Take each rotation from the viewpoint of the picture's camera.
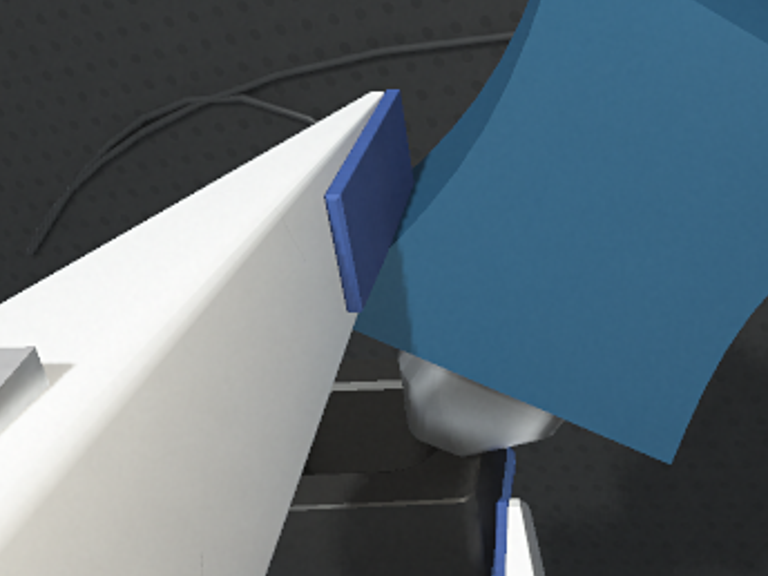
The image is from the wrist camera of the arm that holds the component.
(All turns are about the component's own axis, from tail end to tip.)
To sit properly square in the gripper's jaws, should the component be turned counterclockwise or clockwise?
Clockwise

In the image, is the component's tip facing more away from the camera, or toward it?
Away
